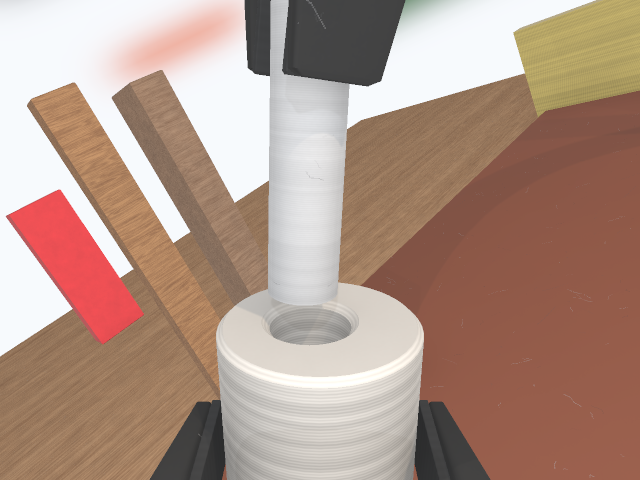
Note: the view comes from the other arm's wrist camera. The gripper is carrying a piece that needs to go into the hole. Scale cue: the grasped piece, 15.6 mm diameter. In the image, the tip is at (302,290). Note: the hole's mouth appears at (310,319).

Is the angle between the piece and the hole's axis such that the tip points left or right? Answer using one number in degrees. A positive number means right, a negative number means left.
-2.4
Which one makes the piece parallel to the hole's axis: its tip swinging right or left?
Right
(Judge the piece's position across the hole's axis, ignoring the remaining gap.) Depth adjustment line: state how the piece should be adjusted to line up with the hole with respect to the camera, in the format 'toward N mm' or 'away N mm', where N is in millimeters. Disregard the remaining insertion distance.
toward 4.3 mm
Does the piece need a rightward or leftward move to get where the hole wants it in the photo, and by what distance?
Rightward, 1.6 mm
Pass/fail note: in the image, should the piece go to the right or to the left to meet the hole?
To the right
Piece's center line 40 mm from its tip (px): (309,105)
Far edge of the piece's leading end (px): (302,277)
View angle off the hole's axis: 61.9 degrees
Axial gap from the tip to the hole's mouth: 5.0 mm
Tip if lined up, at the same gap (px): (310,298)
